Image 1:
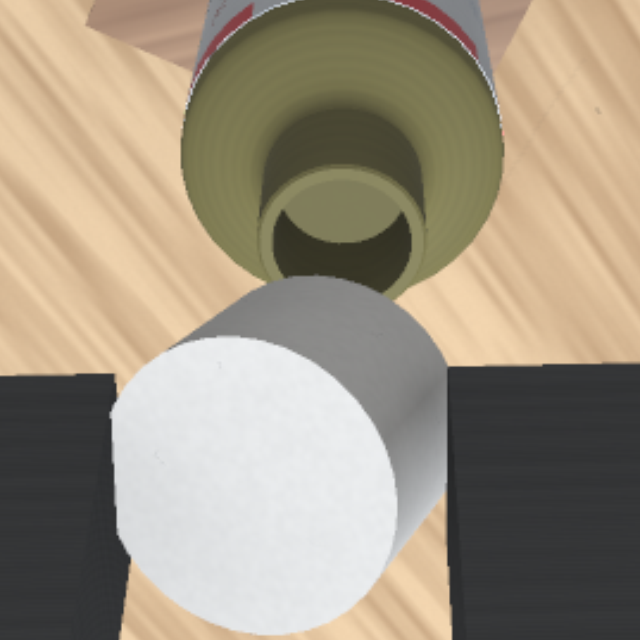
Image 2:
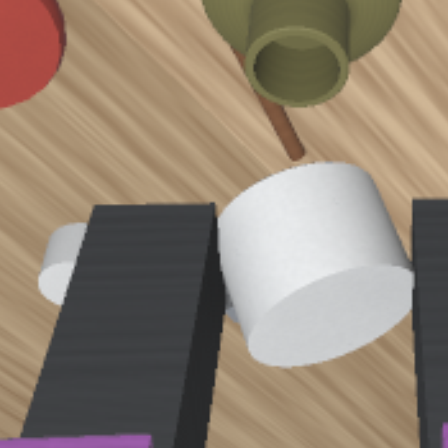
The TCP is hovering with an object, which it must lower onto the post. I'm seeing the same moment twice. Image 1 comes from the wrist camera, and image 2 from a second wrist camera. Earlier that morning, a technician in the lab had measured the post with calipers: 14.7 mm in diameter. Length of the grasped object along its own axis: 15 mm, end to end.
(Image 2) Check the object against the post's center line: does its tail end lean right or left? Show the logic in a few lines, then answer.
Leading end at (295, 214)
10 mm back along its center line: (322, 282)
If it were straight, that would be at (292, 278)
The difference has a component of 30.5 px right
At about 8.68 px/mm, that's 30.5 / 8.68 = 3.5 mm
Its tail end leans asin(3.5 / 10) = 20° that way, so its leading end points left
=> right
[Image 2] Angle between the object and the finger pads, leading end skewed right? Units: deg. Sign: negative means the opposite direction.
-20
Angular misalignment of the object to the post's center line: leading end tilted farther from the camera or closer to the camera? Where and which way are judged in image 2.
closer
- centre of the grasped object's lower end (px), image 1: (327, 411)
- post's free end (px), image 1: (342, 243)
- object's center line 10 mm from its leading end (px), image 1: (274, 461)
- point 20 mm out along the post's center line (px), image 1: (340, 358)
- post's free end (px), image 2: (297, 69)
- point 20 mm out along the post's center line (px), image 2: (290, 169)
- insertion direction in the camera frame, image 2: [-0.06, -0.67, 0.74]
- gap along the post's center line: 27.8 mm
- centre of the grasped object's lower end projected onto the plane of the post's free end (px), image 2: (303, 69)
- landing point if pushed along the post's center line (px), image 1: (331, 243)
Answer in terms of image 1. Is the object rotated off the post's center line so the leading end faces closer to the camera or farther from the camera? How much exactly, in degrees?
farther, 10 degrees
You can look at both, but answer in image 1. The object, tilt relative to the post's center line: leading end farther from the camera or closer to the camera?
farther
